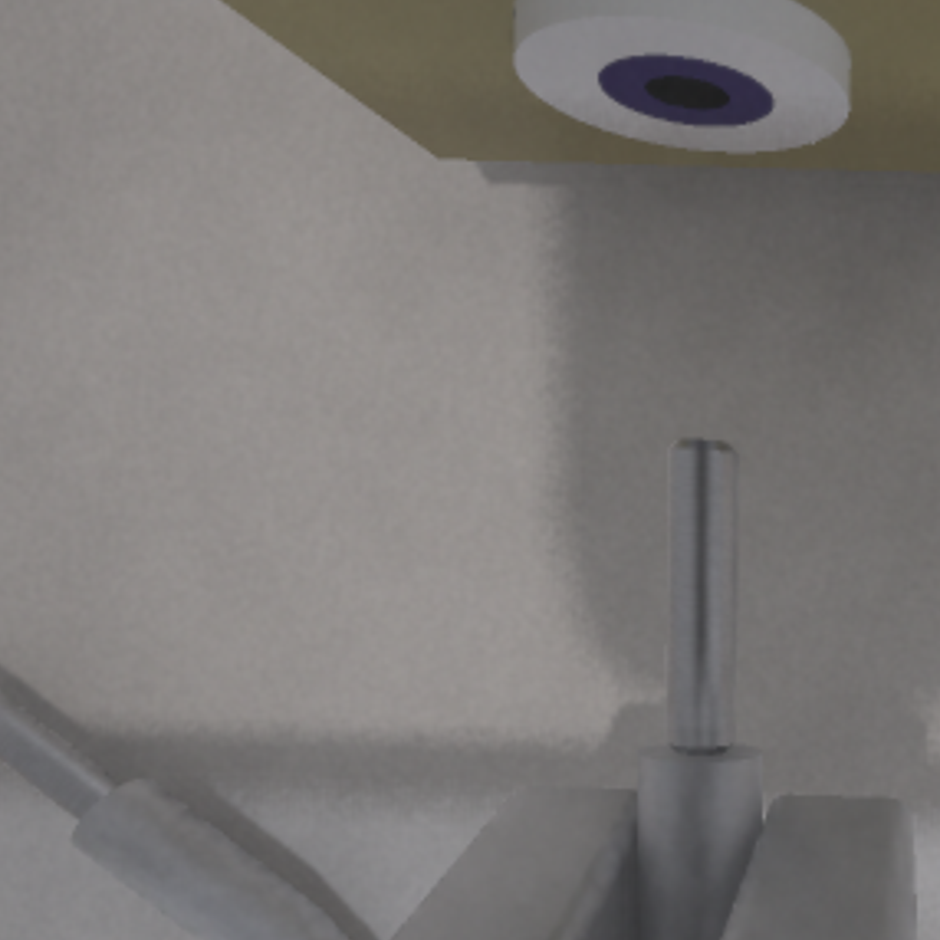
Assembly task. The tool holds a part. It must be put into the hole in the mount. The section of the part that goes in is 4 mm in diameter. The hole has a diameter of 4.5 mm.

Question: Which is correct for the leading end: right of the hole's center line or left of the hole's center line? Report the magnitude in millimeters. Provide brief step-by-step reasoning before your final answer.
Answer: Leading end at (703,441), hole at (687,92)
Gap along the axis ≈ 18.9 mm
Pushed straight in, it lands at (706,98)
Its miss has a component of 19.3 px right
Scale that way ≈ 18.8 px/mm
Offset = 19.3 / 18.8 = 1.0 mm
So: right, 1.0 mm
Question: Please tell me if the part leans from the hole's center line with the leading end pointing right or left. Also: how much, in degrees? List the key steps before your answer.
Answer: Leading end at (703,441)
20 mm back along its center line: (701,785)
If it were straight, that would be at (700,788)
The difference has a component of 1.2 px right
At about 17.6 px/mm, that's 1.2 / 17.6 = 0.1 mm
Its back end leans asin(0.1 / 20) = 0° that way
So: 0°
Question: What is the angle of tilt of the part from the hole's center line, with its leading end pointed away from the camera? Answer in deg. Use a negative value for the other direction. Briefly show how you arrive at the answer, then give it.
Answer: If it were straight, the part would be seen about 83° from end-on
It's seen about 86° from end-on
Its back end leans 86 - 83 = 3° away from the camera, so its leading end points towards the camera
So: -3
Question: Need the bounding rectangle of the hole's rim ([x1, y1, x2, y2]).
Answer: [644, 75, 729, 109]
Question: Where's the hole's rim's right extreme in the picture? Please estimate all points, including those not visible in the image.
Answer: (729,98)
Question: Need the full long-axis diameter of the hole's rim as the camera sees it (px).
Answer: 86 px
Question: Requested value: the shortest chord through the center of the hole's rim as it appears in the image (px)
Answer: 32 px
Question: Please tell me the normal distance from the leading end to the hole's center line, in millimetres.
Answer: 1.1 mm
